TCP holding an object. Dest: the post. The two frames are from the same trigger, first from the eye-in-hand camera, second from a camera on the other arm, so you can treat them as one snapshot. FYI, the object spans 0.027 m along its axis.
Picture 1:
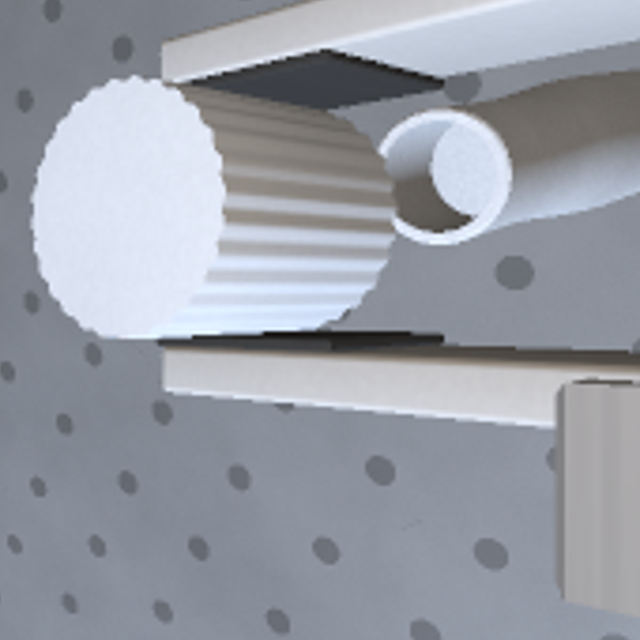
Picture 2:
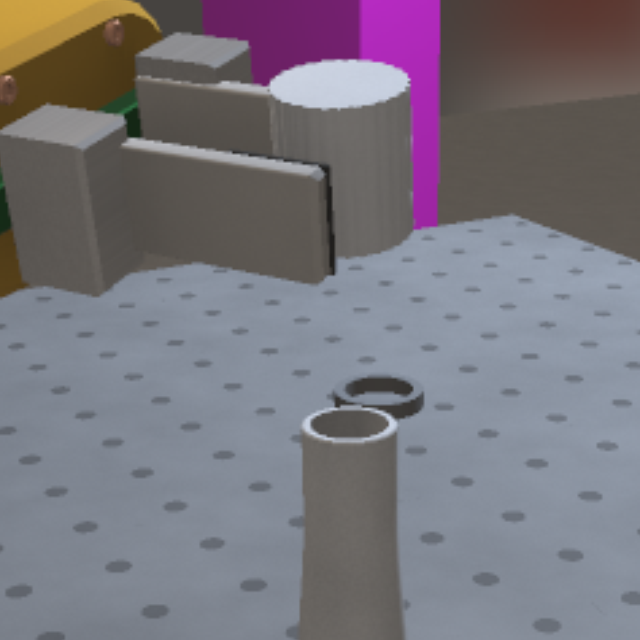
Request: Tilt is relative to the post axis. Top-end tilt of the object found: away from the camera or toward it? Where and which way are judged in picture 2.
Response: The top end is tilted 10° toward the camera.
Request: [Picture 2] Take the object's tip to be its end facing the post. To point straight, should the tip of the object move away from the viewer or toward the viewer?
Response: toward
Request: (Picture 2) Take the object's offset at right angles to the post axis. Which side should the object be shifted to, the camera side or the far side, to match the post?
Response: The camera side, 1.0 mm.
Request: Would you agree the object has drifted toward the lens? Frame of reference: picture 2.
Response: No
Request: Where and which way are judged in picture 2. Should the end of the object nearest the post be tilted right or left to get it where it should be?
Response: left
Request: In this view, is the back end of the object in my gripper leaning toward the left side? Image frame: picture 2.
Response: Yes
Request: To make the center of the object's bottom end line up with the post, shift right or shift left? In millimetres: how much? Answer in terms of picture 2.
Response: 0.0 mm
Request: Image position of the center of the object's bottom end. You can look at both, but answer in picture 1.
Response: (290, 221)
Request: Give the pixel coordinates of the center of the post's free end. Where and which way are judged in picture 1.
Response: (436, 177)
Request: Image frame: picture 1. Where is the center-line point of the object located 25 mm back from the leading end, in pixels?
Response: (133, 210)
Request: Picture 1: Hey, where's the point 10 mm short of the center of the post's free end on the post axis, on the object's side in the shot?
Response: (401, 185)
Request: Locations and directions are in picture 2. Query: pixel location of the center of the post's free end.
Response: (349, 423)
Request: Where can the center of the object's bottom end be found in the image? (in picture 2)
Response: (346, 228)
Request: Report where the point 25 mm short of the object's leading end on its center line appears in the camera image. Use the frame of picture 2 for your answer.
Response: (339, 95)
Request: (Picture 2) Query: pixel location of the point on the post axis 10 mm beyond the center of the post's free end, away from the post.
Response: (348, 374)
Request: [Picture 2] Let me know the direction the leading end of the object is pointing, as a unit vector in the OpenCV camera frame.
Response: [0.04, 0.84, 0.54]
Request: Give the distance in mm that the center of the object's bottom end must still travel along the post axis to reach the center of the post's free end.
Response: 37.6 mm
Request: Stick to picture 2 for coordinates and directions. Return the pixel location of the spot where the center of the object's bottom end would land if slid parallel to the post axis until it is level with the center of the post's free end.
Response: (349, 421)
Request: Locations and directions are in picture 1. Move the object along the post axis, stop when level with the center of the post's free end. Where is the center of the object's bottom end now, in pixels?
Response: (440, 183)
